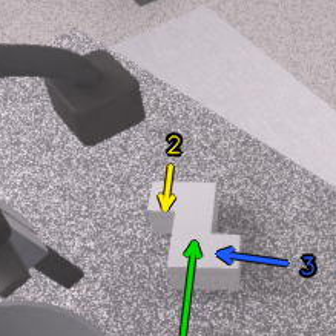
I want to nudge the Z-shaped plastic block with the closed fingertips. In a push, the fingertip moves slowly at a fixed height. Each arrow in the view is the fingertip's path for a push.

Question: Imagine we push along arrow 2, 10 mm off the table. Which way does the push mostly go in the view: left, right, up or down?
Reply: down

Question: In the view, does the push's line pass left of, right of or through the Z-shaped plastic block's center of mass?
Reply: Left of it

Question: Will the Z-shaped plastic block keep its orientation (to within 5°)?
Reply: No.
